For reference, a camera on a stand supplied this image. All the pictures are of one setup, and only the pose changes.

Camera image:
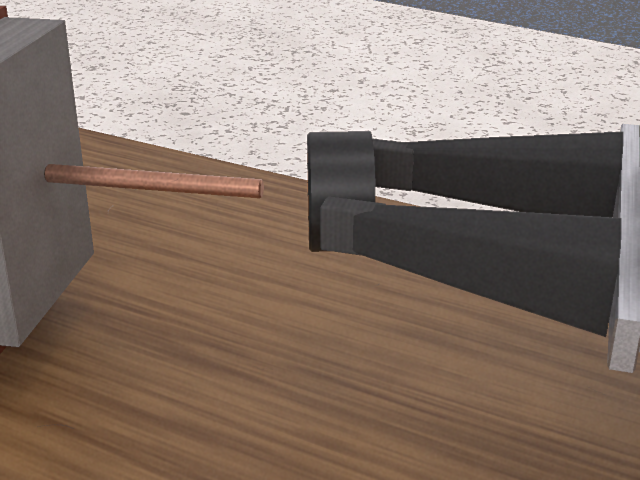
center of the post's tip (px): [262, 188]
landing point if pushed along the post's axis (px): [262, 188]
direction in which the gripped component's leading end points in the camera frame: [-1.00, 0.02, -0.02]

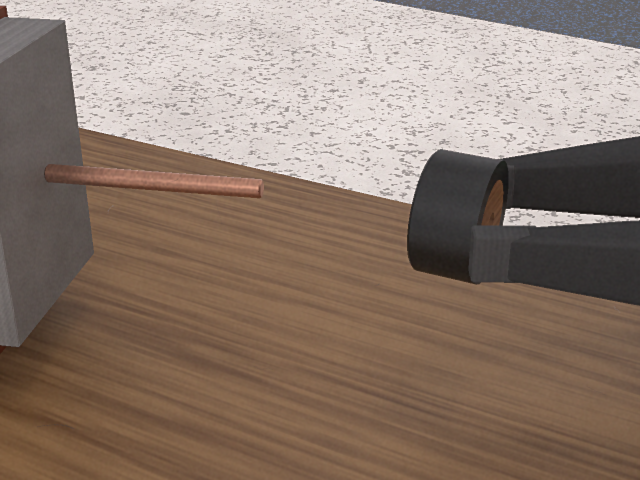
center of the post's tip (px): [262, 188]
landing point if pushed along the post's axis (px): [258, 196]
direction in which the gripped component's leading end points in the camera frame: [-0.91, -0.21, 0.36]

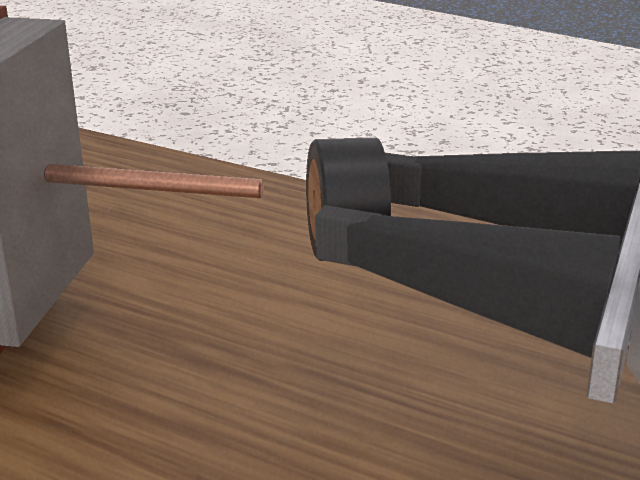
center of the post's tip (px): [262, 188]
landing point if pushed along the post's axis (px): [258, 196]
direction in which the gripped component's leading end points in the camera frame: [-0.99, 0.05, -0.15]

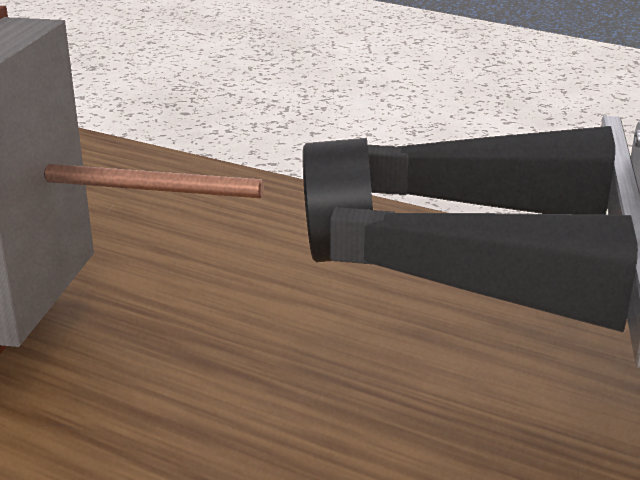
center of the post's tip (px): [262, 188]
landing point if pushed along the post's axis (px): [261, 199]
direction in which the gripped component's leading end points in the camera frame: [-1.00, 0.08, 0.05]
